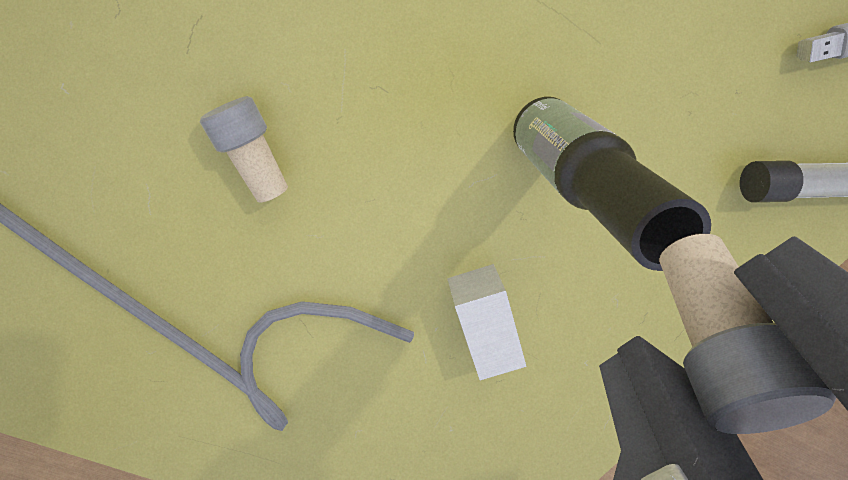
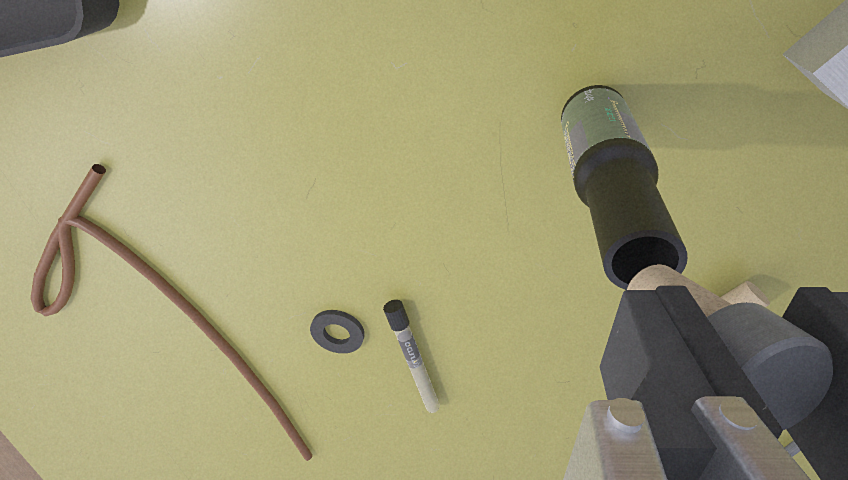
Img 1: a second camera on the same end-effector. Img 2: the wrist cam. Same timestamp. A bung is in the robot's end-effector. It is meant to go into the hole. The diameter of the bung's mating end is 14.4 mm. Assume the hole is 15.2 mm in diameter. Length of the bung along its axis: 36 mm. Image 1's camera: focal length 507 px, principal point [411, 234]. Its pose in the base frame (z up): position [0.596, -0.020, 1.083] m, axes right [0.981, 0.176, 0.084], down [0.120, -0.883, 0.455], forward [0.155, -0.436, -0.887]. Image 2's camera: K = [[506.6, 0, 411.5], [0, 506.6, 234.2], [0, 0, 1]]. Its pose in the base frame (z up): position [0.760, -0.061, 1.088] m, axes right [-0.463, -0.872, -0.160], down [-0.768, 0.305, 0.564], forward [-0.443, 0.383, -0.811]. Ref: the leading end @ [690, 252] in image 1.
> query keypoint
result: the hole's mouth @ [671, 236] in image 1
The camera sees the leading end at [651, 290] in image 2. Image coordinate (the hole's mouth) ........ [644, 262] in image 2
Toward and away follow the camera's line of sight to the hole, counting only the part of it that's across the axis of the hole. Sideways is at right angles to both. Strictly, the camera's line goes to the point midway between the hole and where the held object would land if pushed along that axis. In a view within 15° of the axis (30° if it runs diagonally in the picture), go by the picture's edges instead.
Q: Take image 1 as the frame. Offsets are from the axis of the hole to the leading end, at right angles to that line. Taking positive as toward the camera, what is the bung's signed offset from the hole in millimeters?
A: +1.1 mm
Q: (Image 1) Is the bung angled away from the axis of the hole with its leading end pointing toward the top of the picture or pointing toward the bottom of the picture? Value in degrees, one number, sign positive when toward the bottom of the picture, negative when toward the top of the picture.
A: -19
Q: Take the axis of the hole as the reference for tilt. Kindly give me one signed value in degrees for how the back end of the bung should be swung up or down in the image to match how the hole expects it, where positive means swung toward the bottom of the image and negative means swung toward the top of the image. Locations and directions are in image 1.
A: -19°
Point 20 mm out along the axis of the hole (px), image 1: [725, 281]
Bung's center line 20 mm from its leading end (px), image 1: [731, 334]
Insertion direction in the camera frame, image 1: [-0.08, -0.45, 0.89]
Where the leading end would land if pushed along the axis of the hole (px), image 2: [643, 265]
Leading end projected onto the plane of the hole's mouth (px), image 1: [668, 233]
